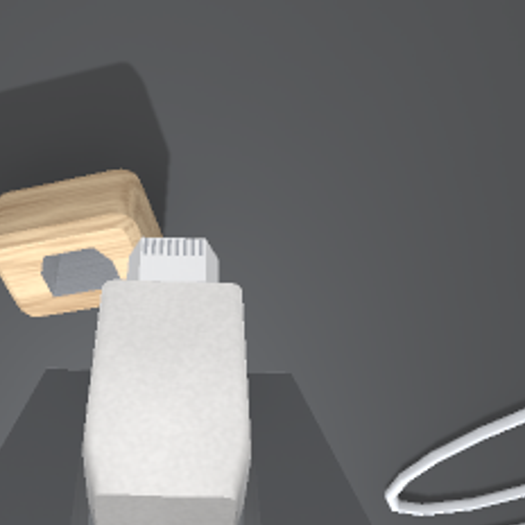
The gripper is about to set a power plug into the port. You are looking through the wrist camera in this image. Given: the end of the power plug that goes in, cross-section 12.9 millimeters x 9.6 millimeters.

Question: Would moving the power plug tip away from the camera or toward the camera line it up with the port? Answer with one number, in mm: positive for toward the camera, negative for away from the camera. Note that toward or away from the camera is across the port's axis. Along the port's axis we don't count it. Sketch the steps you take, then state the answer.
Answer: Tip at [173, 261], port at [78, 272]
Gap along the axis ≈ 17.9 mm
Pushed straight in, it lands at [174, 184]
Its miss has a component of 95.6 px toward the camera
Scale that way ≈ 4.29 px/mm
Offset = 95.6 / 4.29 = 22.3 mm
Answer: -22.3
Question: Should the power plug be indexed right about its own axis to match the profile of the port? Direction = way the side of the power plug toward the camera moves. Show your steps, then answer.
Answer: Across its tip, its midline runs from [129, 260] to [217, 262]
Matched to the port, that would run from [131, 269] to [216, 252]
So it's rolled about 17° right
Answer: no
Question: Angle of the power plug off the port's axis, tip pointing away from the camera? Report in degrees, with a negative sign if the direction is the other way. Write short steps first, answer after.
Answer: Tip at [173, 261]
30 mm back along its center line: [167, 425]
If it were straight, that would be at [170, 431]
The difference has a component of 5.8 px toward the camera
At about 4.56 px/mm, that's 5.8 / 4.56 = 1.3 mm
Its tail end leans asin(1.3 / 30) = 2° that way, so its tip points away from the camera
Answer: 2
